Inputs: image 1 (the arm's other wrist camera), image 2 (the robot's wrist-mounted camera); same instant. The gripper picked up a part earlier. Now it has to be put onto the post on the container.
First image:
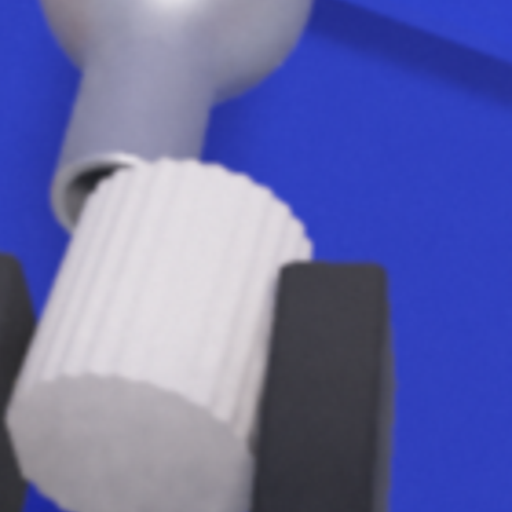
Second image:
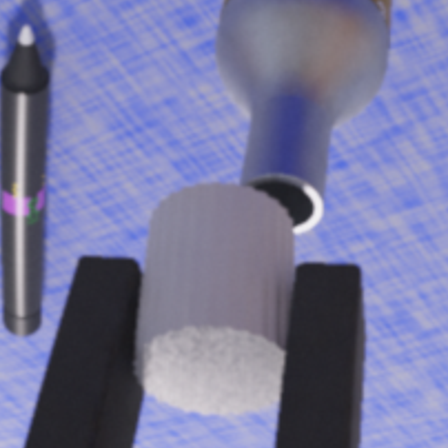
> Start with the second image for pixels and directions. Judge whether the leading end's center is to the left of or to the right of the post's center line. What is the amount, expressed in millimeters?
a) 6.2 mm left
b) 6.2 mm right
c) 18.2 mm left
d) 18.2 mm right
a
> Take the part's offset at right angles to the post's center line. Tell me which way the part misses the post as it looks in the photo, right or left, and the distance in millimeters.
Left, 6.2 millimeters
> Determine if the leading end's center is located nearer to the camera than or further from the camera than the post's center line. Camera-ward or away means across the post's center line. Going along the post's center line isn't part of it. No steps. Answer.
Further
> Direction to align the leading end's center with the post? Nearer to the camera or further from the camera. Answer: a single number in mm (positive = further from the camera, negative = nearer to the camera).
-1.5
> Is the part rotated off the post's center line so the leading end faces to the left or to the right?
Left
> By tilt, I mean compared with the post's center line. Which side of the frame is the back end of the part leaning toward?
Right
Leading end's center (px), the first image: [197, 248]
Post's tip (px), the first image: [118, 208]
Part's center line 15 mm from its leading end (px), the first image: [146, 408]
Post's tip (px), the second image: [279, 205]
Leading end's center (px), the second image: [221, 231]
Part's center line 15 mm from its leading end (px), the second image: [216, 339]
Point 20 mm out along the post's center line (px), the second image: [261, 346]
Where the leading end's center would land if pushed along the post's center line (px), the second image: [226, 205]
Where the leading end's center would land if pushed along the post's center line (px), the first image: [204, 209]
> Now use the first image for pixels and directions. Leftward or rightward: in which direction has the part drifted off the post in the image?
Rightward
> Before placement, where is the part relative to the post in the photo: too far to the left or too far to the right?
It's too far to the right.
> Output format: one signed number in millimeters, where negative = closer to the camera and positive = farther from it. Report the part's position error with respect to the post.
-1.9
